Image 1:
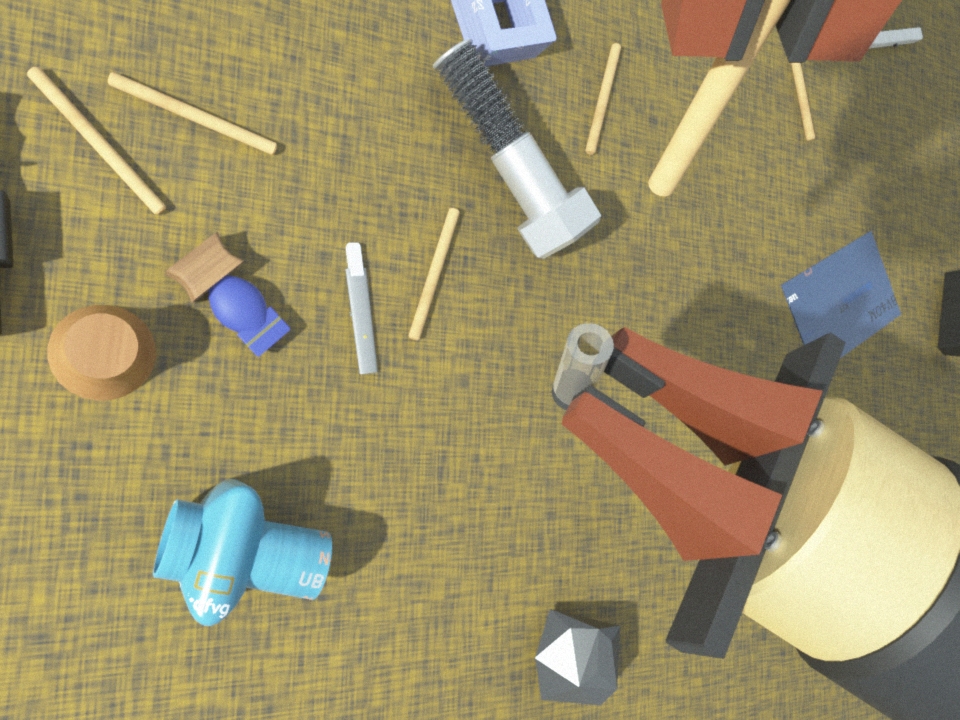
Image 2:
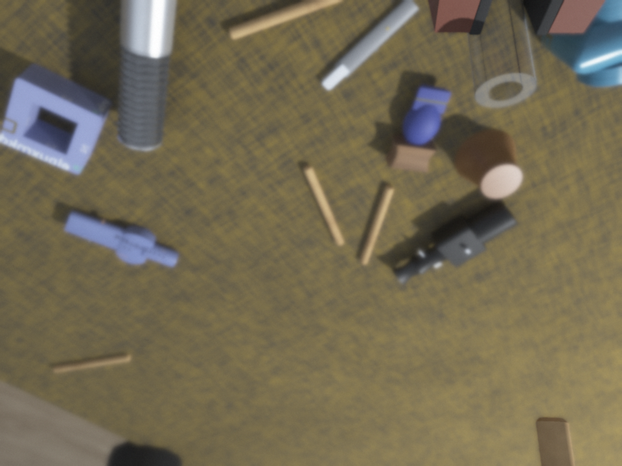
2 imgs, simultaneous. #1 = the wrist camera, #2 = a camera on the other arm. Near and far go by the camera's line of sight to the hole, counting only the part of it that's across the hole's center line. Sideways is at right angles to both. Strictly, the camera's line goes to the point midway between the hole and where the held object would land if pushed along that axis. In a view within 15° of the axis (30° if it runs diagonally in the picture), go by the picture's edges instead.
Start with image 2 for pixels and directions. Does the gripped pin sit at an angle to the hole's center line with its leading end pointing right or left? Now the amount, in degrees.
0 degrees
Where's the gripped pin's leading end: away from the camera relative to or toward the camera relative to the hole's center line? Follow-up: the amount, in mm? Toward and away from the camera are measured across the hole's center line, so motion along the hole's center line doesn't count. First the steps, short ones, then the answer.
Image 2: leading end at (551, 417), hole at (505, 91)
Image 1: leading end at (660, 187), hole at (590, 343)
Let g be the gap along the axis, d the offset away from image 2's camera, and s the offset to the right in image 2
s ≈ -0.2 mm
In image 2 it looks 50.3 mm out along the axis: 0.84 g + 0.54 d = 50.3
In image 1 it looks 1.6 mm across the axis (right is positive): -0.95 d + 0.32 s = 1.6
Solving: g = 61.0 mm, d = -1.8 mm
Final answer: 1.8 mm toward
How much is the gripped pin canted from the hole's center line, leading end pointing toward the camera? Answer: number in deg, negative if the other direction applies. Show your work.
If it were straight, the gripped pin would be seen about 93° from end-on
It's seen about 87° from end-on
Its back end leans 93 - 87 = 6° toward the camera, so its leading end points away from the camera
Final answer: -6
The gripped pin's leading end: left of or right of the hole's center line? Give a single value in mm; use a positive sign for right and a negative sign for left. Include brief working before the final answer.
Leading end at (551, 417), hole at (505, 91)
Gap along the axis ≈ 60.7 mm
Pushed straight in, it lands at (503, 86)
Its miss has a component of 1.2 px left
Scale that way ≈ 5.56 px/mm
Offset = 1.2 / 5.56 = 0.2 mm
Final answer: -0.2
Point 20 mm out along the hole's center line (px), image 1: (605, 304)
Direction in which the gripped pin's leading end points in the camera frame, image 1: [-0.14, 0.42, 0.90]
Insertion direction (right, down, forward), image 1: [-0.03, 0.42, 0.90]
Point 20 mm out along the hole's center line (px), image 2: (518, 183)
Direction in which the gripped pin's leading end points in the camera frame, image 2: [0.06, -0.91, 0.40]
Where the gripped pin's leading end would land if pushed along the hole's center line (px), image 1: (597, 343)
